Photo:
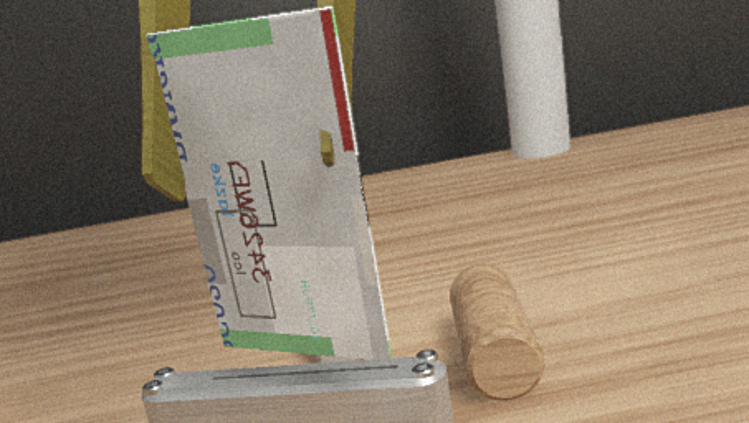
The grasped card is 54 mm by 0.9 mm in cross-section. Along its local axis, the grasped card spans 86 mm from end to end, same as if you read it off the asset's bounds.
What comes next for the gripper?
Turn the grasped card 18° counterclockwise, as seen from its upper end. Move the grasped card 1.3 mm left and 7.8 mm farther from the camera. Then push it straight in.
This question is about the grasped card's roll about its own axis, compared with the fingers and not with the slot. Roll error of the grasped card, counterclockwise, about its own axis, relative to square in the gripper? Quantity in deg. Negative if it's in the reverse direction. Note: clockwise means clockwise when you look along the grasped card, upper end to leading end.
-18
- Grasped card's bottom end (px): [303, 353]
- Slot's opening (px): [303, 372]
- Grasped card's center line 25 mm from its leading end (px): [285, 266]
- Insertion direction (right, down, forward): [0.15, 0.92, 0.37]
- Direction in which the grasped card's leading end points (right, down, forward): [0.15, 0.92, 0.37]
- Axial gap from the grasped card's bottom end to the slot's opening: 9.2 mm
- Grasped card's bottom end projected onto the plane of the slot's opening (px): [310, 383]
